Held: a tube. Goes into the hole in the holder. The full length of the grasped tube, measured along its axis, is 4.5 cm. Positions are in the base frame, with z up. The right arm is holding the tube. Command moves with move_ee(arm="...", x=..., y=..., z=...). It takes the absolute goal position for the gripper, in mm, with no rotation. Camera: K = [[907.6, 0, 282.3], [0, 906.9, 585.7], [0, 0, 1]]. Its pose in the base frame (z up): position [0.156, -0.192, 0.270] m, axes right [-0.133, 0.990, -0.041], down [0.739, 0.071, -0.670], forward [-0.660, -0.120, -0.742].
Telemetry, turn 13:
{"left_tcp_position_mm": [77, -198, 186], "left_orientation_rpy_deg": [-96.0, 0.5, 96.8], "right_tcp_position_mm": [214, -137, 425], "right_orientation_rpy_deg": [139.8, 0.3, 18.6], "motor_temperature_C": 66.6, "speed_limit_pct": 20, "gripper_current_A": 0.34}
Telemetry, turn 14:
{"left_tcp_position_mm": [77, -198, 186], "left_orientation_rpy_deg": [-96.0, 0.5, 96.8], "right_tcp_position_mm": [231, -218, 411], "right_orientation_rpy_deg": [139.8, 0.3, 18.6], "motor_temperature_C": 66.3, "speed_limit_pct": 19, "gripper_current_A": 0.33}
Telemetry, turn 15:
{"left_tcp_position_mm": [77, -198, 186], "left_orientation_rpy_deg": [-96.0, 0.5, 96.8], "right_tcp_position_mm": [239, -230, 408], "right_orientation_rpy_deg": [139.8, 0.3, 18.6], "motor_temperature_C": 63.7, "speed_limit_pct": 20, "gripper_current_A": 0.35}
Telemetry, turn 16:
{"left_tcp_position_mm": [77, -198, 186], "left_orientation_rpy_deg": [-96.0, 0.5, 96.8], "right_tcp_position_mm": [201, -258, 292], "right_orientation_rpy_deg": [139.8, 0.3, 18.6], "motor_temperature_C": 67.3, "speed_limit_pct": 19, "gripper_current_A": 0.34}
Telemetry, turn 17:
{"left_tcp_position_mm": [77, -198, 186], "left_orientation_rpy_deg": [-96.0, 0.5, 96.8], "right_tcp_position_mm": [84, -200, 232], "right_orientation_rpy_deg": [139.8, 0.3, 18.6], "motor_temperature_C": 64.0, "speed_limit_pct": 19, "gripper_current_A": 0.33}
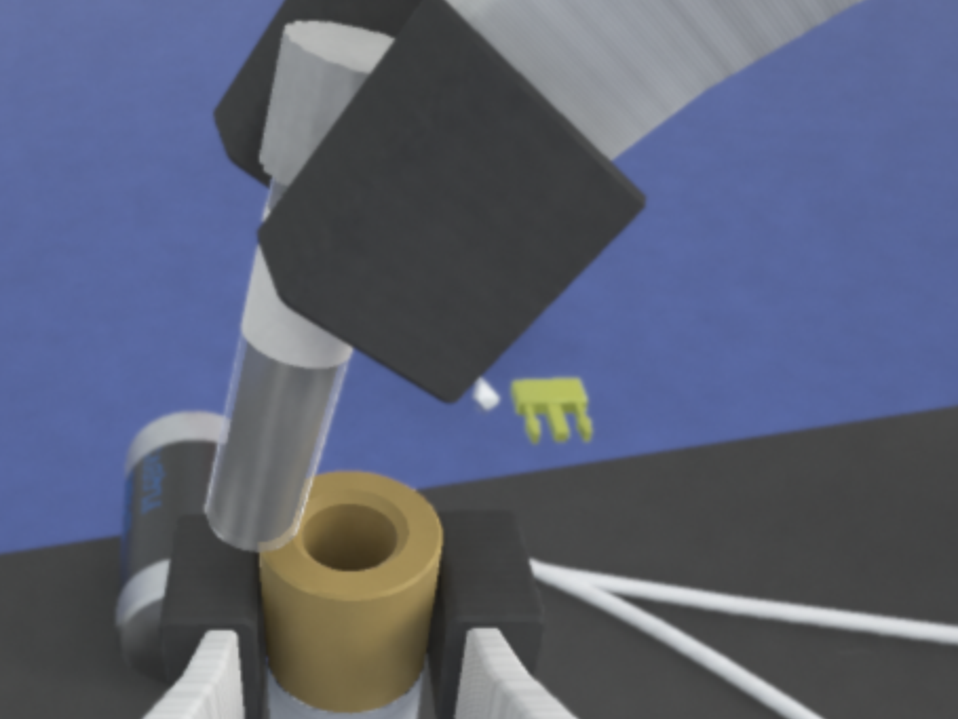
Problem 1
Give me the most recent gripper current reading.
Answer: 0.33 A
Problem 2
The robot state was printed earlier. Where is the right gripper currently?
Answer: [84, -200, 232]
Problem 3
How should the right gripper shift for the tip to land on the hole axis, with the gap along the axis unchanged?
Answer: move_ee(arm="right", x=80, y=-190, z=232)
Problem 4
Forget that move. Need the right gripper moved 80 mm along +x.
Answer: move_ee(arm="right", x=164, y=-200, z=232)
